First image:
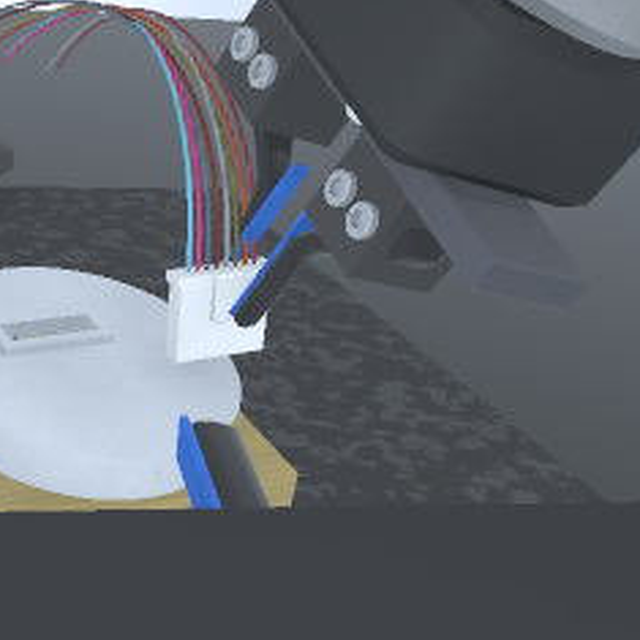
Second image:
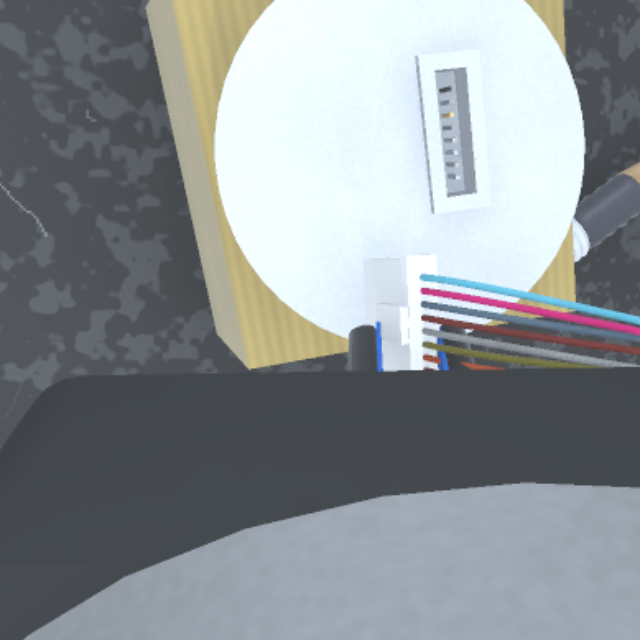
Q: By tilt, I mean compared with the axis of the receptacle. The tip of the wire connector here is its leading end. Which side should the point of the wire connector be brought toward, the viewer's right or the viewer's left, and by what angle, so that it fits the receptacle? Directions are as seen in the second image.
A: The viewer's right, 13°
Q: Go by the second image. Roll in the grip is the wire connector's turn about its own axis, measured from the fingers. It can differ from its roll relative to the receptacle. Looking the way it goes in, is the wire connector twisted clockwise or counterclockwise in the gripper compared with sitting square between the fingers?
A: It's twisted counterclockwise in the gripper.
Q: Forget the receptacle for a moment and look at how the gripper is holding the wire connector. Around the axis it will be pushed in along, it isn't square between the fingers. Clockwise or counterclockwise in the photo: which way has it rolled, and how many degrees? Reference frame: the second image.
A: counterclockwise, 2 degrees
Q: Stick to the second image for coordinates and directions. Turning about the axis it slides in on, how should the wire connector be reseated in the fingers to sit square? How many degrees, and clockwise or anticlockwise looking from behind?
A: 2 degrees clockwise
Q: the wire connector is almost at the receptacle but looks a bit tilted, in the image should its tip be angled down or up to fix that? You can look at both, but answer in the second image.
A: its tip should be angled up.
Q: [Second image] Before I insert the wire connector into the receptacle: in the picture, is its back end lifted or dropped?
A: Lifted
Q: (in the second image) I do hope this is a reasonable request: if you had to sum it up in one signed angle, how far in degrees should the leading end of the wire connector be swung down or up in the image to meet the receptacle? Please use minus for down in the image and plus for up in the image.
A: +7°
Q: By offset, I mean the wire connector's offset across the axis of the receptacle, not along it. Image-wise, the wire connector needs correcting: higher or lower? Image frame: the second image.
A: Higher
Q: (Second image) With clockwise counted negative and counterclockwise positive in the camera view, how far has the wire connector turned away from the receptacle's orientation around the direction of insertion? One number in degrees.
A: -7°
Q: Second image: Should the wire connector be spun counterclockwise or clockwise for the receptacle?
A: Counterclockwise
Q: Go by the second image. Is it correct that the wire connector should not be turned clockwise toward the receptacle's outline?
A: Yes
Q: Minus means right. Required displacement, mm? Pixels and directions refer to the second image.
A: -14.2 mm
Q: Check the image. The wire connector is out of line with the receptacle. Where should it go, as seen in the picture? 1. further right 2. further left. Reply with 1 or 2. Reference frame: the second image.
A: 1
